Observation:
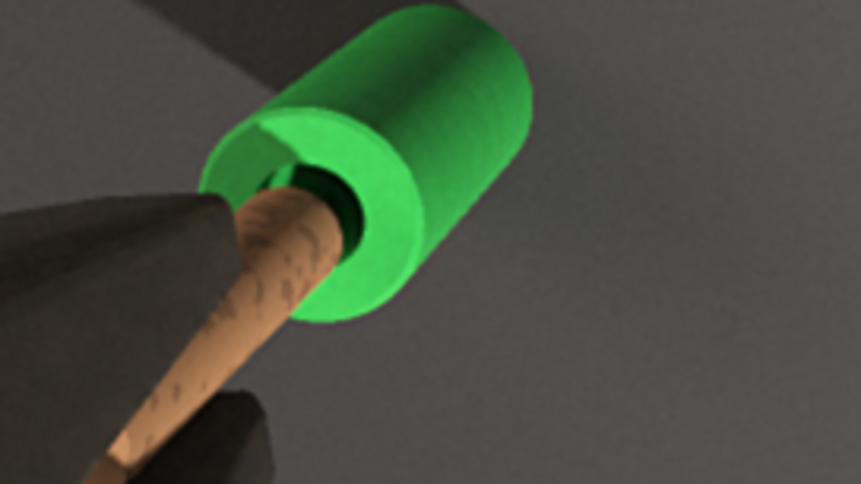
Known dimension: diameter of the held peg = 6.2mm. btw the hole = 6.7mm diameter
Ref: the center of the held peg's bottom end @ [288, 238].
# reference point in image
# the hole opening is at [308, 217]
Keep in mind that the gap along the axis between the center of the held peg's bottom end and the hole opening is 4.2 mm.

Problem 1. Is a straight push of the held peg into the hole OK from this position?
Yes. It's lined up and straight, so guide it straight in.
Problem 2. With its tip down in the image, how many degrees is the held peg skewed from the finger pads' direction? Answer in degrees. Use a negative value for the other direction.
0.0
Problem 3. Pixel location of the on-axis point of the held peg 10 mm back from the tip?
[230, 292]
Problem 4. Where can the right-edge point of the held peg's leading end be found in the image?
[341, 237]
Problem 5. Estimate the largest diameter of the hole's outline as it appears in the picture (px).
117
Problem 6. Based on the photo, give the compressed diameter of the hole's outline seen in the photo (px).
103
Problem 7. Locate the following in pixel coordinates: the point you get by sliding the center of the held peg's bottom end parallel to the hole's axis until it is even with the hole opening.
[310, 217]
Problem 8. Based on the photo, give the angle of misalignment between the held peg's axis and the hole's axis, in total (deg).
0.0
